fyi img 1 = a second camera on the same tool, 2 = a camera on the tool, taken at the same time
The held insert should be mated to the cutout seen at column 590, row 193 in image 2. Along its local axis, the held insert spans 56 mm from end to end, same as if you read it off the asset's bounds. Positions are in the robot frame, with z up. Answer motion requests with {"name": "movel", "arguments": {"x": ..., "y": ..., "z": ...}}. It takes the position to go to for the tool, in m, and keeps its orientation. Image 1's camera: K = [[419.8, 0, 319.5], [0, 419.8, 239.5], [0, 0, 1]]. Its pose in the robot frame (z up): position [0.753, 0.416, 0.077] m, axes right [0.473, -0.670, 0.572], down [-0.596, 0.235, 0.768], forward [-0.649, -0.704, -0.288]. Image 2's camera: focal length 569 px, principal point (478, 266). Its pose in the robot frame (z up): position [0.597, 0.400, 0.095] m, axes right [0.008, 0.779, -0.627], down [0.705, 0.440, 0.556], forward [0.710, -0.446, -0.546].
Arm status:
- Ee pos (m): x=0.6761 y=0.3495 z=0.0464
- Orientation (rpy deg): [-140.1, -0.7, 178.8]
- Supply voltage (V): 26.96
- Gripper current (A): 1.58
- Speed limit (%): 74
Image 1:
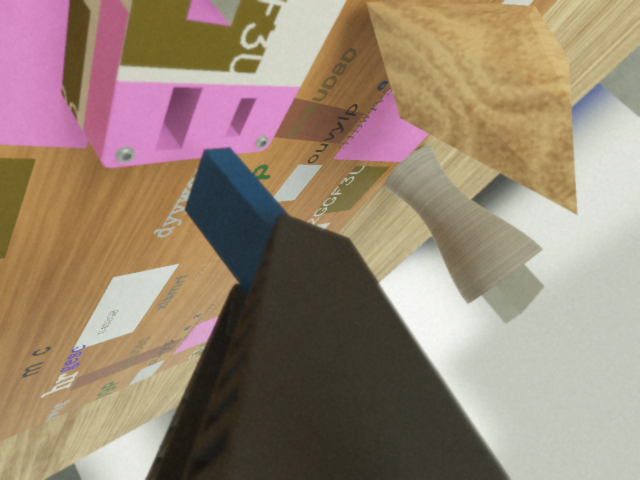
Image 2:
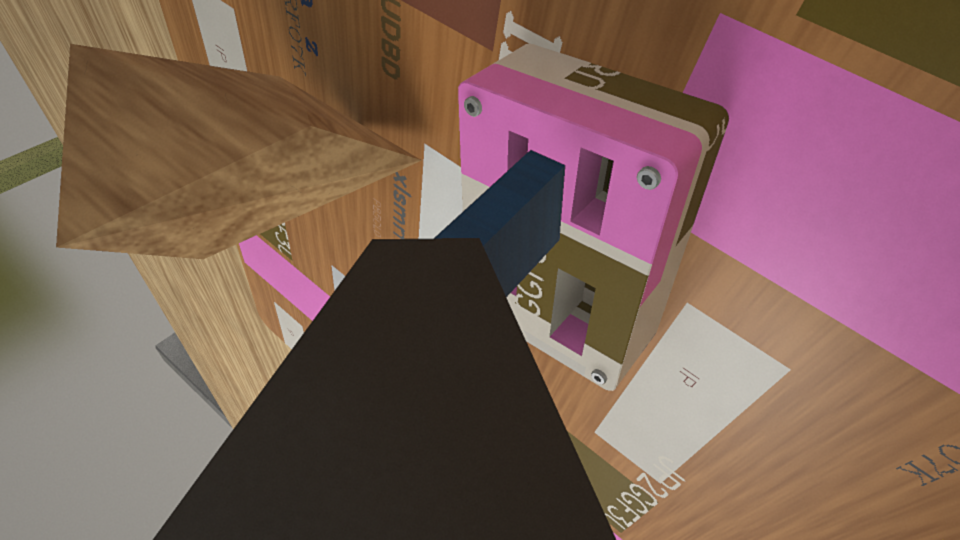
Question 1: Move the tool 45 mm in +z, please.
{"name": "movel", "arguments": {"x": 0.6761, "y": 0.3495, "z": 0.0914}}
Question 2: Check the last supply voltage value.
26.96 V
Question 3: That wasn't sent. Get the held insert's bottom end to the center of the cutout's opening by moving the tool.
{"name": "movel", "arguments": {"x": 0.6834, "y": 0.3521, "z": 0.0307}}
